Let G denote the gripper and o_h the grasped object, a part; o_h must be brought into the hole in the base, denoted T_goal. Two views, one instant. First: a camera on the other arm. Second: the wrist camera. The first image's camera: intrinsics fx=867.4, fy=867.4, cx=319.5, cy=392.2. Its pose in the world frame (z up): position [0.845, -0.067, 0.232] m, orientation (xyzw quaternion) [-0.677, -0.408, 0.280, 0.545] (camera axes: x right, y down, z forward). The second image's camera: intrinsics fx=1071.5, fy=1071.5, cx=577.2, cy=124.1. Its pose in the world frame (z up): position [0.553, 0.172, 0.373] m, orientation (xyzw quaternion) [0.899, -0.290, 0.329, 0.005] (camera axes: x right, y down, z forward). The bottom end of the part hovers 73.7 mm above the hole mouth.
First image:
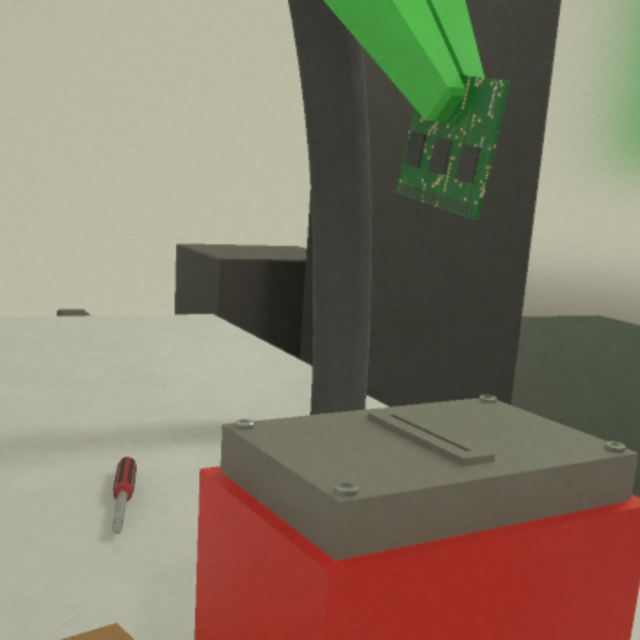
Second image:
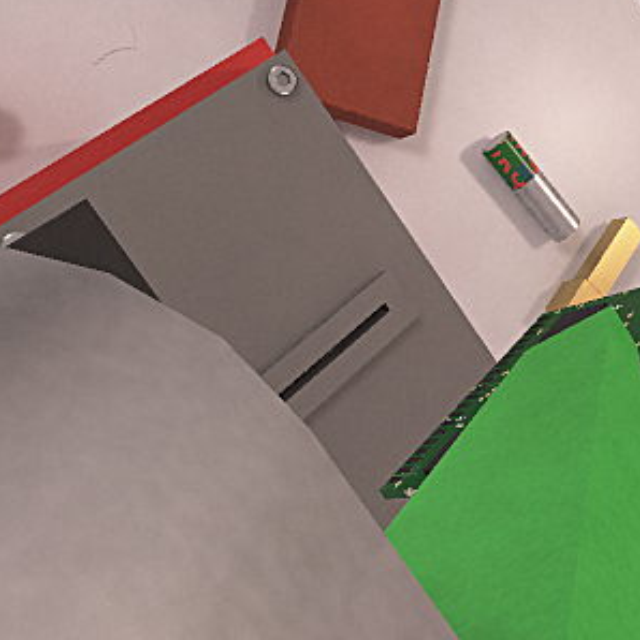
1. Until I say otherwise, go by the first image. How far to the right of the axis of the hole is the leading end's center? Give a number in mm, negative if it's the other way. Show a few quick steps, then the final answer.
Leading end at [434, 205], hole at [427, 431]
Gap along the axis ≈ 73.7 mm
Pushed straight in, it lands at [413, 425]
Its miss has a component of 14.2 px to the left
Scale that way ≈ 2.97 px/mm
Offset = 14.2 / 2.97 = 4.8 mm
So: -4.8

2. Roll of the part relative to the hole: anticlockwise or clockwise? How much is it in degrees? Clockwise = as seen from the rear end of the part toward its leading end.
Clockwise, 1°

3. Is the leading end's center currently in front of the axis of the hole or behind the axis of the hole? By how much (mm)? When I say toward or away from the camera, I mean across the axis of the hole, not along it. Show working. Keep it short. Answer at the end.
The first image: leading end at [434, 205], hole at [427, 431]
The second image: leading end at [469, 398], hole at [316, 368]
Let g be the gap along the axis, d the offset away from the first image's camera, and s the offset to the right in the first image
s ≈ -4.8 mm
In the first image it looks 72.3 mm out along the axis: 0.96 g + 0.28 d = 72.3
In the second image it looks 23.8 mm out along the axis: 0.39 g - 0.92 d - 0.01 s = 23.8
Solving: g = 73.7 mm, d = 5.4 mm
So: Behind, 5.4 mm

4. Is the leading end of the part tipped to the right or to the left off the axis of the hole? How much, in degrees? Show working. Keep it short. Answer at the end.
Leading end at [434, 205]
30 mm back along its center line: [456, 108]
If it were straight, that would be at [444, 107]
The difference has a component of 11.9 px to the right
At about 3.24 px/mm, that's 11.9 / 3.24 = 3.7 mm
Its rear end leans asin(3.7 / 30) = 7° that way, so its leading end points to the left
So: Left, 7°

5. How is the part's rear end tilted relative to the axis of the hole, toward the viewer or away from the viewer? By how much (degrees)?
Toward, 4°

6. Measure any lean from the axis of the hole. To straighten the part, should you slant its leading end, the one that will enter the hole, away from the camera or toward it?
toward
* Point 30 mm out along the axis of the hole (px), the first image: [436, 343]
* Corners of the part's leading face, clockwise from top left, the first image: [396, 192], [400, 193], [477, 220], [473, 219]
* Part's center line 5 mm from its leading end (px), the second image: [488, 395]
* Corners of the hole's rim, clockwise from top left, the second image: [233, 433], [384, 302], [390, 310], [239, 442]
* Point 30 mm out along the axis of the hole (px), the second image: [378, 368]
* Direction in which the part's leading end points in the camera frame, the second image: [-0.65, 0.29, 0.71]
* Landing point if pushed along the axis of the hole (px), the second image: [290, 392]

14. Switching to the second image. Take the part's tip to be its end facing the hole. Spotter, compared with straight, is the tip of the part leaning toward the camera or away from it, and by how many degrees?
Toward the camera, 4°

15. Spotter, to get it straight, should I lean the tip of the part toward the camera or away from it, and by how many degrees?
Away from the camera, 4°

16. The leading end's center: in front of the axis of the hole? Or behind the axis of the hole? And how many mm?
In front, 5.5 mm

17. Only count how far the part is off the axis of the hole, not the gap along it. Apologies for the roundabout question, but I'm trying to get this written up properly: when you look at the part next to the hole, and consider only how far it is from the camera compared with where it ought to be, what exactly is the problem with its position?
It's too close to the camera
